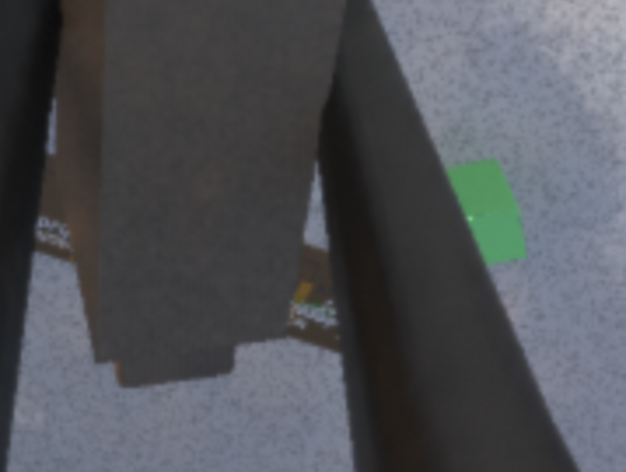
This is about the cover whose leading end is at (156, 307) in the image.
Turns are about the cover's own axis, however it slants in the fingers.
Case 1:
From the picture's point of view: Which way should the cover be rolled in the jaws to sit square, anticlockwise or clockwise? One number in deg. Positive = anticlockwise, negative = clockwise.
-13.5
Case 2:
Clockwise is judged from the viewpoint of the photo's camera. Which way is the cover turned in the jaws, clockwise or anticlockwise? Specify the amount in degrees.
13.5° anticlockwise
